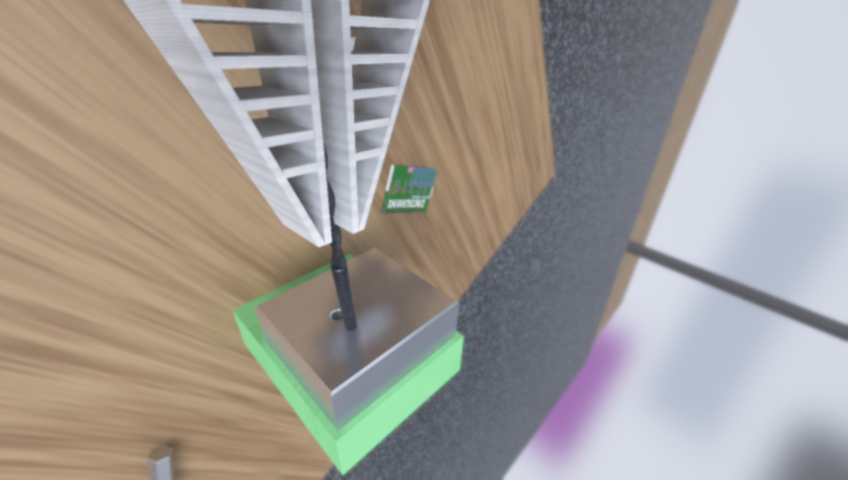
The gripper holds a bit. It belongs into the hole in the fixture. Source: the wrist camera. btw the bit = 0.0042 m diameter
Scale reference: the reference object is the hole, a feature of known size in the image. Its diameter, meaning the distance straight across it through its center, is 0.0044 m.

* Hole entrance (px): [337, 314]
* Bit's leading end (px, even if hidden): [351, 325]
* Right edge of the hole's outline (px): [344, 313]
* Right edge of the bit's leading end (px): [356, 324]
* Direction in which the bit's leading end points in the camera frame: [-0.03, 0.70, 0.71]
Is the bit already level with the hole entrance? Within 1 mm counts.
Yes
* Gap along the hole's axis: 0.0005 m
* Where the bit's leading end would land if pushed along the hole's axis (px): [351, 326]
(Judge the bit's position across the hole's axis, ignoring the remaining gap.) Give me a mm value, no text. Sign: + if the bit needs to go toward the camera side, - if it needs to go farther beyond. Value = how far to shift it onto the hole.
-6.3
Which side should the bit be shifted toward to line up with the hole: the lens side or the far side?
the far side
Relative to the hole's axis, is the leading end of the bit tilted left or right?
Right
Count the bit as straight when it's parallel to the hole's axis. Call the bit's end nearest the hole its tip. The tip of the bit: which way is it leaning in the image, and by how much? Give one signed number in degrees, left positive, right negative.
-3°
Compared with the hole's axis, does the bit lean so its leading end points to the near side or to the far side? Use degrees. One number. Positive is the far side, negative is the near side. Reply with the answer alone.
12
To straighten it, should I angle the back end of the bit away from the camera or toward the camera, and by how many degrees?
Away from the camera, 12 degrees
